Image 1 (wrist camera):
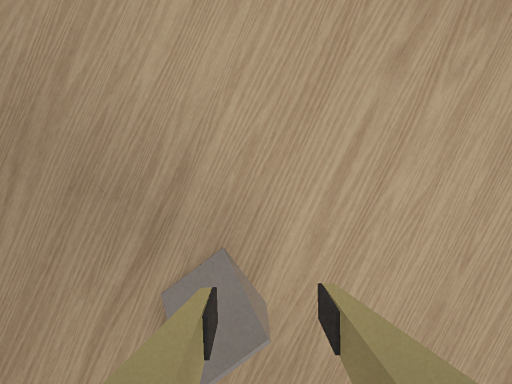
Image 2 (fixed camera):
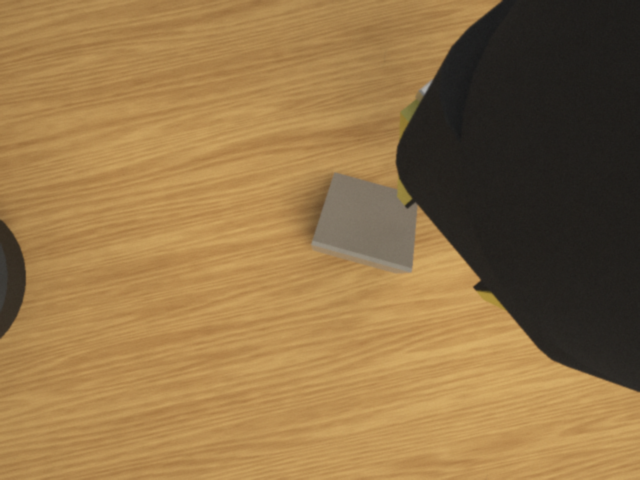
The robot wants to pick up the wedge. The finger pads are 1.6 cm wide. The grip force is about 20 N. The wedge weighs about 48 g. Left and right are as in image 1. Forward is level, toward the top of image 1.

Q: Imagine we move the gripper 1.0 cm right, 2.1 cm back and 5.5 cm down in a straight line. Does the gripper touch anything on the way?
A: Yes
